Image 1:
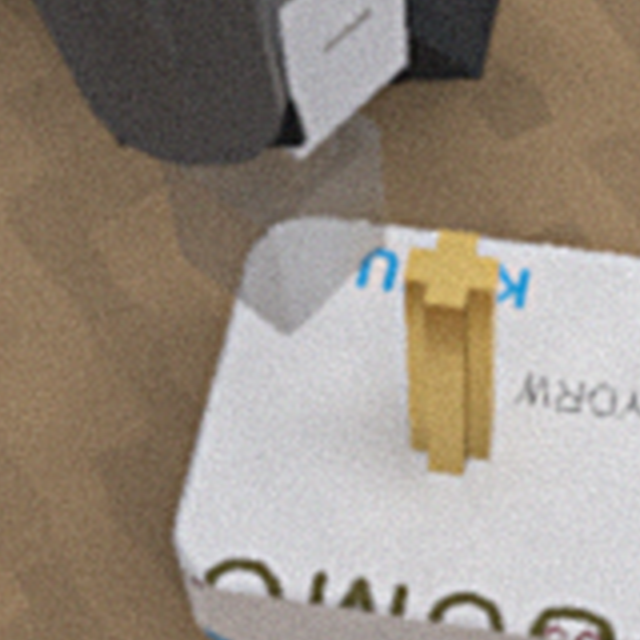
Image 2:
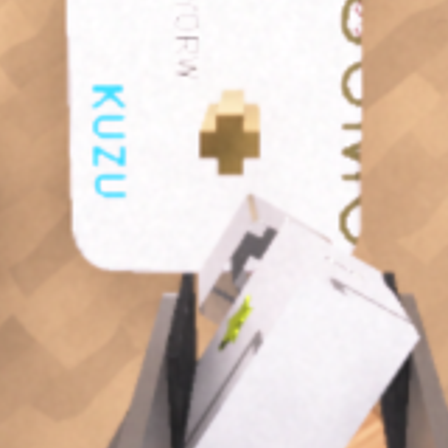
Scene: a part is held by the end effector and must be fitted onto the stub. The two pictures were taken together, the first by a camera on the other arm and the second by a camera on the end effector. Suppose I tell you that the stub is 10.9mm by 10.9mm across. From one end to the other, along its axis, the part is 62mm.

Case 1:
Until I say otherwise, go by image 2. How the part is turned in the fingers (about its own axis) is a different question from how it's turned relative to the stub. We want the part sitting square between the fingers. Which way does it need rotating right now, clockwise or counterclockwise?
It needs rotating counterclockwise, by 31.6°.
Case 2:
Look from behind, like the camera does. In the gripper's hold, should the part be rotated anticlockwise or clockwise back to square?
It should be rotated anticlockwise by 31.6 degrees.
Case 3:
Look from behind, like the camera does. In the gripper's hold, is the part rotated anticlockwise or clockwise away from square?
It's rotated clockwise by 31.6 degrees.
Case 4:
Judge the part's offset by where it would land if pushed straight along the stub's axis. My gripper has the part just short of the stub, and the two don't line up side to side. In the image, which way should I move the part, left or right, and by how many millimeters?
Left, 6.1 mm
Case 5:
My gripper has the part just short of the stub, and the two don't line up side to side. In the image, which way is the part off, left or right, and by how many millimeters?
Right, 6.1 mm
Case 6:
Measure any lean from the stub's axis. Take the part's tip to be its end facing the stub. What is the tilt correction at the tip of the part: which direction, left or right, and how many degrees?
Right, 3.0°
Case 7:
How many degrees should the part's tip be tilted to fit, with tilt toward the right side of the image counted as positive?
3.0°
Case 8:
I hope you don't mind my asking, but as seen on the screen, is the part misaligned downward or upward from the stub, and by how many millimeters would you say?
Downward, 18.3 mm
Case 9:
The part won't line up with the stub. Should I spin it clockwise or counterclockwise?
Spin it 31.6° counterclockwise.
